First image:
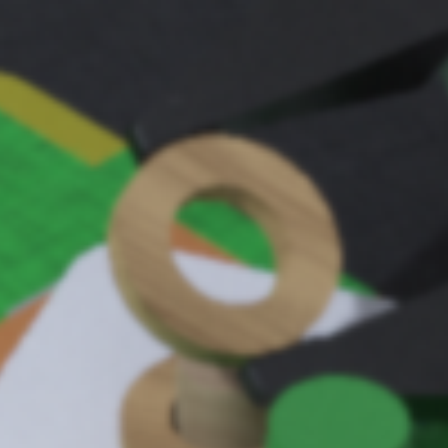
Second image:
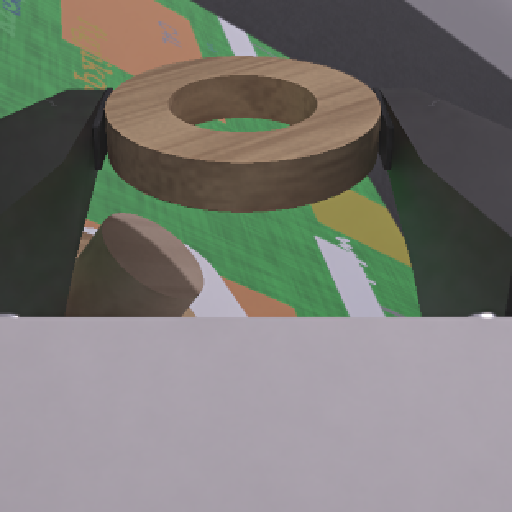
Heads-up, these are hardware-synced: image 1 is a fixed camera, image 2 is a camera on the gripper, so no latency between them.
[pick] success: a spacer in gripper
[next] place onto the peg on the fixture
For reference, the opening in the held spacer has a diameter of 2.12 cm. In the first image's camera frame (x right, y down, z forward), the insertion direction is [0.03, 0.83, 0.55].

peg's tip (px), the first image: [230, 358]
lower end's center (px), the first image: [216, 258]
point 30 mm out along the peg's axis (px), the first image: [231, 218]
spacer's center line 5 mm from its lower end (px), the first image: [226, 248]
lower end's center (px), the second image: [242, 147]
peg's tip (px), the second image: [154, 254]
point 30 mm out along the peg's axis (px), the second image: [269, 101]
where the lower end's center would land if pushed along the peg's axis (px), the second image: [163, 252]
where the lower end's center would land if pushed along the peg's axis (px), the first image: [216, 357]
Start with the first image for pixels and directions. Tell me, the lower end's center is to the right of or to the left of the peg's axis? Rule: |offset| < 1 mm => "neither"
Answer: left
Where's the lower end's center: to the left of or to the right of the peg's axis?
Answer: left
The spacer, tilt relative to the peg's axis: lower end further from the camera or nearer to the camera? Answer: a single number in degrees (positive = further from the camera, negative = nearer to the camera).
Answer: 30
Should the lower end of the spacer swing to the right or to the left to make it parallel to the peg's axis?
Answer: right
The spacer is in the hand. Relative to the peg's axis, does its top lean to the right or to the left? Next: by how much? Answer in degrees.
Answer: 19 deg right
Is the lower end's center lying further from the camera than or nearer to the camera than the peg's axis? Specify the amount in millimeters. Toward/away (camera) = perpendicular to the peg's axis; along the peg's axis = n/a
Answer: 0 mm
